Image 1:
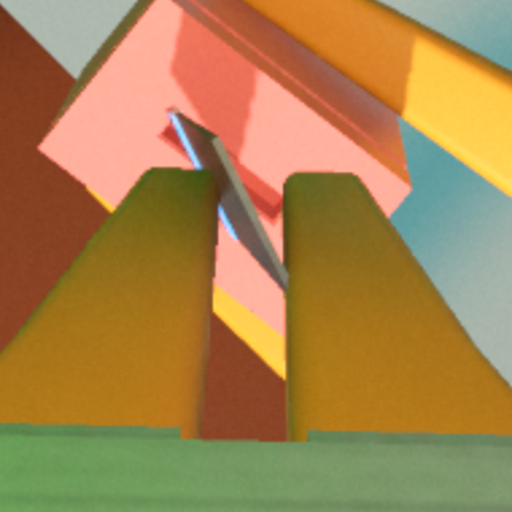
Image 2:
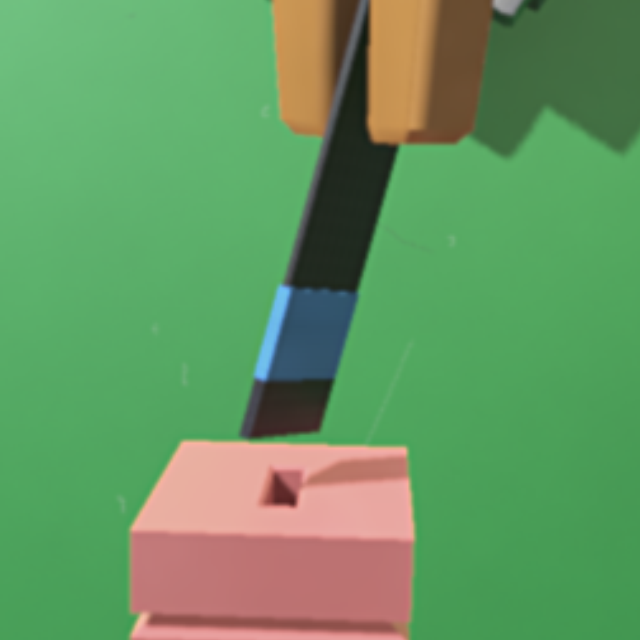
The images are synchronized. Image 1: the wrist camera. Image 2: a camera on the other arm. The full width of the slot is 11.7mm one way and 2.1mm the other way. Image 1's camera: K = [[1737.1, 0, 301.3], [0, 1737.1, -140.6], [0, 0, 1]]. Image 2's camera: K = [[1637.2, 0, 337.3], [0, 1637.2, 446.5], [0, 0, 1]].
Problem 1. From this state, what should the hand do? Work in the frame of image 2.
Swing the held strip's back end 14° left, pivoting on its tip. Turn it 25° counterclockwise, as seen from its back end. Move the held strip 2.3 mm towards the camera. Then push it straight in.
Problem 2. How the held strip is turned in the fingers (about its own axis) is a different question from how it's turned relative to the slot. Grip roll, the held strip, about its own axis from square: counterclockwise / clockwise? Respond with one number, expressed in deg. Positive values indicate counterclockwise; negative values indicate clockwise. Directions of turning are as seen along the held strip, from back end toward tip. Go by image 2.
29
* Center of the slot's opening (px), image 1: (225, 168)
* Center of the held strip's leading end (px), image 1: (198, 165)
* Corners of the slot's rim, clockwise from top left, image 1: (176, 114), (289, 201), (273, 221), (160, 134)
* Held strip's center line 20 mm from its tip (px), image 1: (221, 187)
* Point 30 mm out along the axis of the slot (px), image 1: (203, 299)
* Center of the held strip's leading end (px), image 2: (280, 434)
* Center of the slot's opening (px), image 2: (284, 484)
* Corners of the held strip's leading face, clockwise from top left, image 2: (238, 436), (310, 429), (320, 432), (248, 440)
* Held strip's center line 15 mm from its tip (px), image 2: (342, 216)
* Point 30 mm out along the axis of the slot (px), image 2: (294, 13)
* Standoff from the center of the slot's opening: 2.9 mm
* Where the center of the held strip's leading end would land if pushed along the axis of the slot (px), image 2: (279, 477)
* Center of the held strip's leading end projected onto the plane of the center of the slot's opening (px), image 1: (200, 155)
